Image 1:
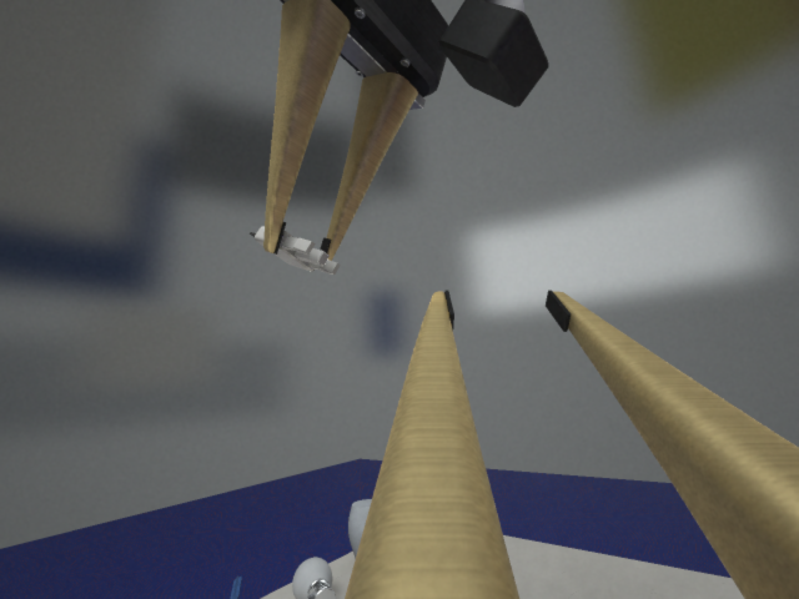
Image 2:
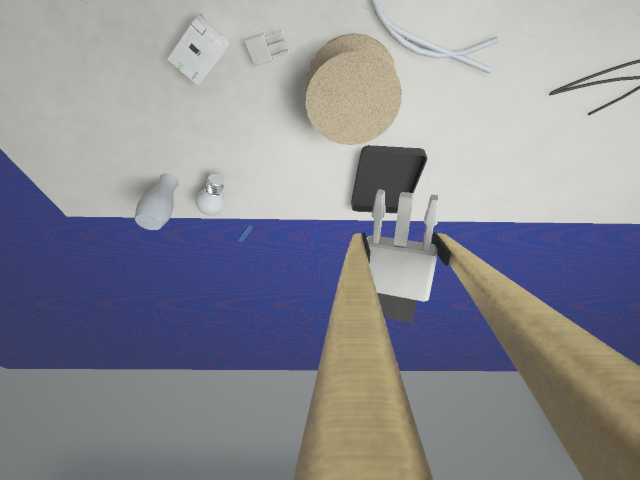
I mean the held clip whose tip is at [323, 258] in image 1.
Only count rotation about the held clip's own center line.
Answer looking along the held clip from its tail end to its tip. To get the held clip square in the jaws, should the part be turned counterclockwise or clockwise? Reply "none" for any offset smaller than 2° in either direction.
Clockwise
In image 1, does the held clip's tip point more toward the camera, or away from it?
Toward
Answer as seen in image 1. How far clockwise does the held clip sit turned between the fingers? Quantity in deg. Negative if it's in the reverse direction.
18.0
